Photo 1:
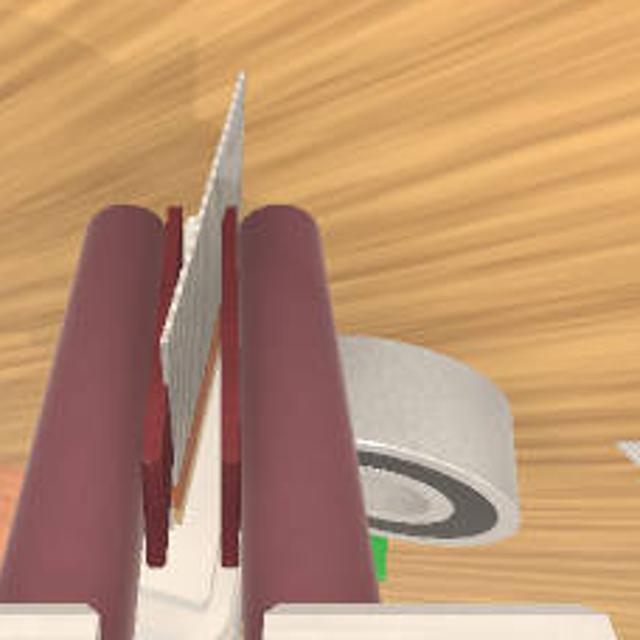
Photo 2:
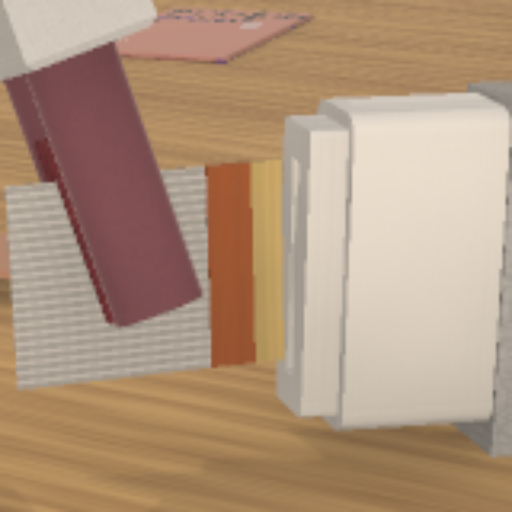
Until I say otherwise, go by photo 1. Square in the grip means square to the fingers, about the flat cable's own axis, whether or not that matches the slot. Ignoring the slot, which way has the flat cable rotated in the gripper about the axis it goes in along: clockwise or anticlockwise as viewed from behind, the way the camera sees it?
clockwise
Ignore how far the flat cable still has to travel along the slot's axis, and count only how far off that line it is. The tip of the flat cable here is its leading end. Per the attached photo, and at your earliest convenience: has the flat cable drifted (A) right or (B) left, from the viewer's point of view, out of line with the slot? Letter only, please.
A
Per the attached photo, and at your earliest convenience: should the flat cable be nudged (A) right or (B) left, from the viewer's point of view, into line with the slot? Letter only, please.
B
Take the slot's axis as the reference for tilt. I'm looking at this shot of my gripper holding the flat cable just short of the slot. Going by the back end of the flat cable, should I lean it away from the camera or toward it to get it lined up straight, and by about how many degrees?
Toward the camera, 3°
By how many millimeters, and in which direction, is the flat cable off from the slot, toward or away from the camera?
1 mm toward the camera
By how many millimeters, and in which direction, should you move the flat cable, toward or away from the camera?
1 mm away from the camera
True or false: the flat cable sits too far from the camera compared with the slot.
False
